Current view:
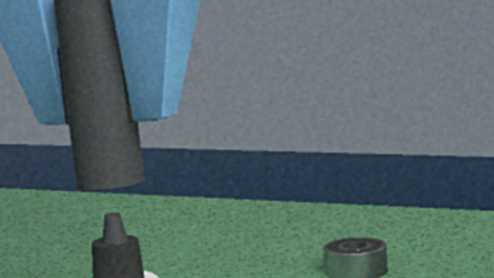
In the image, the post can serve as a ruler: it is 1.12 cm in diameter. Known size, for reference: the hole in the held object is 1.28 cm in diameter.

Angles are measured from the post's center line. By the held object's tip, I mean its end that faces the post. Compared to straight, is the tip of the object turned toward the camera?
Yes
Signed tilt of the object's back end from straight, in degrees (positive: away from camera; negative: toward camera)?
+3.9°
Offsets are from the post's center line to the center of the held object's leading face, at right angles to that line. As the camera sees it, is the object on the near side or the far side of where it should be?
the far side
